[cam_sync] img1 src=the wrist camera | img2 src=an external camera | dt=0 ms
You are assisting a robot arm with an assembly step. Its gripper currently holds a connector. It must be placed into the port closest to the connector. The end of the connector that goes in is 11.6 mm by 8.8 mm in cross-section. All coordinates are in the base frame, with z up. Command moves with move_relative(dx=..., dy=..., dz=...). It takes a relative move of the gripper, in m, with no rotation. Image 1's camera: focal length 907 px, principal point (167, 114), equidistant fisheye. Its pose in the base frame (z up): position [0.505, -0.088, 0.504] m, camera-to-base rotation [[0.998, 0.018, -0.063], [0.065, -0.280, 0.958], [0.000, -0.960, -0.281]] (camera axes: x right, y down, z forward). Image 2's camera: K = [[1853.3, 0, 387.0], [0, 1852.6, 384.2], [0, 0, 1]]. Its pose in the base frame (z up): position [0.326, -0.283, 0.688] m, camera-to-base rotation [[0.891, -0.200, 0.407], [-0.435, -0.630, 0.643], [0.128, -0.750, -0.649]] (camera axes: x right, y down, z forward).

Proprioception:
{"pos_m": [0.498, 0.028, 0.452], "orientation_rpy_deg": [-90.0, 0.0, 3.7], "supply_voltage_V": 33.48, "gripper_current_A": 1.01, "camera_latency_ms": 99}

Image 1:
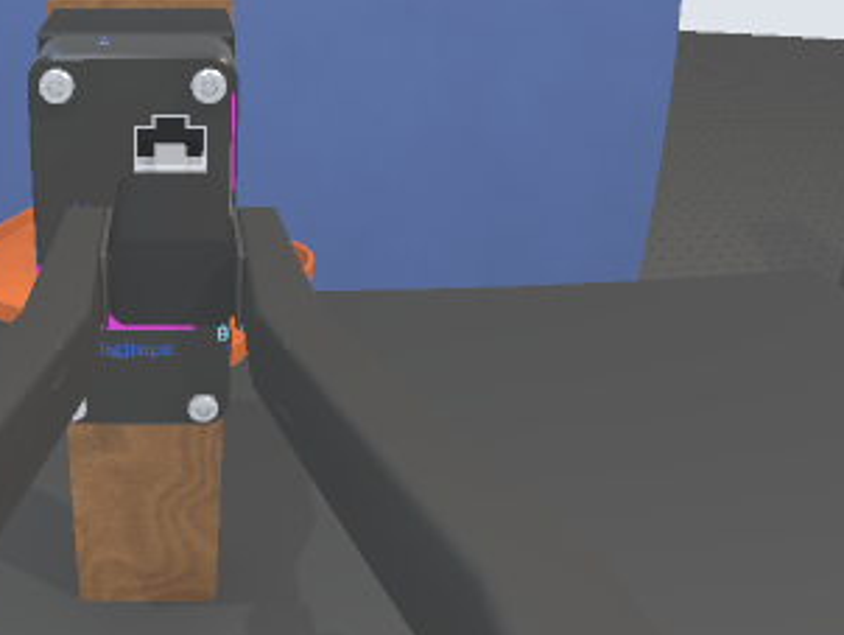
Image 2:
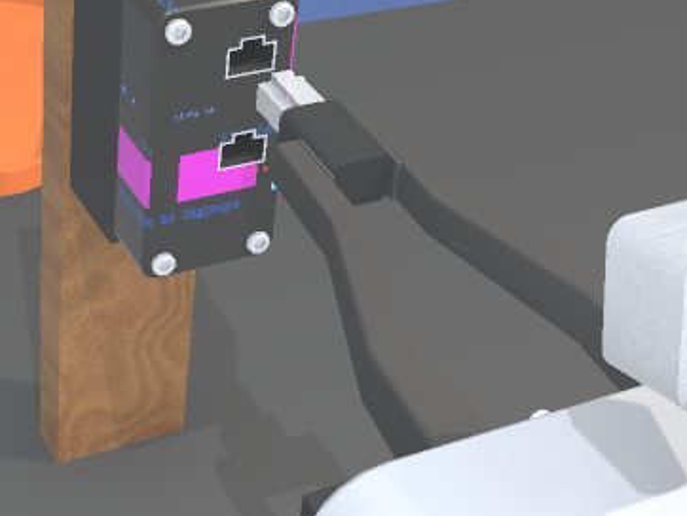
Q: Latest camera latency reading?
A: 99 ms
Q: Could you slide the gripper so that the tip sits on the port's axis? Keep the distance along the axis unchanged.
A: move_relative(dx=0.000, dy=0.000, dz=0.000)
